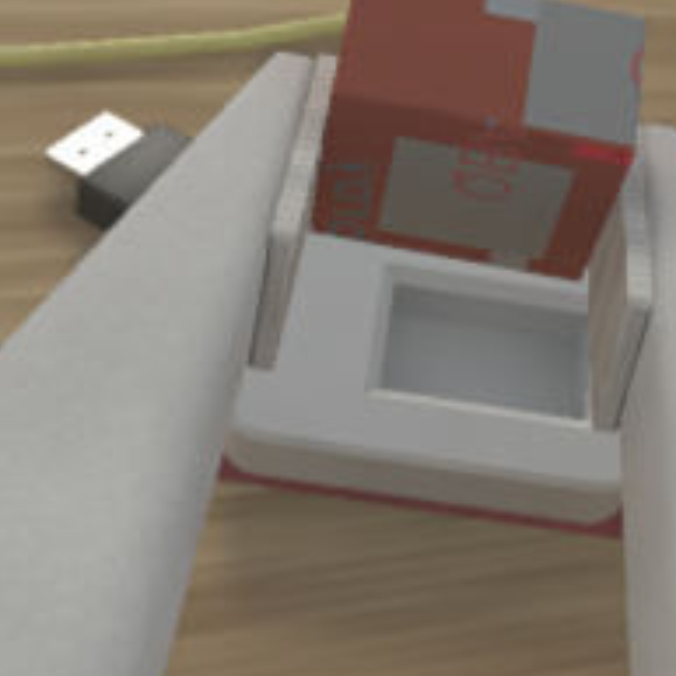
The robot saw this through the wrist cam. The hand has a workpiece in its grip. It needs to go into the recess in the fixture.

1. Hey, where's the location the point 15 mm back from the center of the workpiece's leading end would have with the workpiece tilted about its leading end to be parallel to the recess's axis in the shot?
(477, 116)
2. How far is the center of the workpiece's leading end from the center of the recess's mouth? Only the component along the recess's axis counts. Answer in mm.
62.0 mm
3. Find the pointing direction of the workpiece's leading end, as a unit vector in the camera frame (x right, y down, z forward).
[-0.18, 0.59, 0.79]
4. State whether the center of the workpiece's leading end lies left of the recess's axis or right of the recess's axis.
left
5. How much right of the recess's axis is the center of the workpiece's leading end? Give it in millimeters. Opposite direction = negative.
-9.7
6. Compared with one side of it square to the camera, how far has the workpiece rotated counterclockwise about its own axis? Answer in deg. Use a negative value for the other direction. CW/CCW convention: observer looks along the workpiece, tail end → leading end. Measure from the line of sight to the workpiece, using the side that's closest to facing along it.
6
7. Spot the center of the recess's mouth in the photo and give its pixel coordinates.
(490, 344)
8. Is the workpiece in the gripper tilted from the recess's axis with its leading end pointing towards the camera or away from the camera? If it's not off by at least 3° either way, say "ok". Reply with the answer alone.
ok
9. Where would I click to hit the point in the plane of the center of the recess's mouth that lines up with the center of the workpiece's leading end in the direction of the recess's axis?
(388, 430)
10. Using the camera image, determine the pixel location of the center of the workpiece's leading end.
(455, 194)
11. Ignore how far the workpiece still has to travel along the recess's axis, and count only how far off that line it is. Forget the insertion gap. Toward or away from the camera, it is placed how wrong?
Too much toward the camera
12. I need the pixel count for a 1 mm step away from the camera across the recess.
6.4
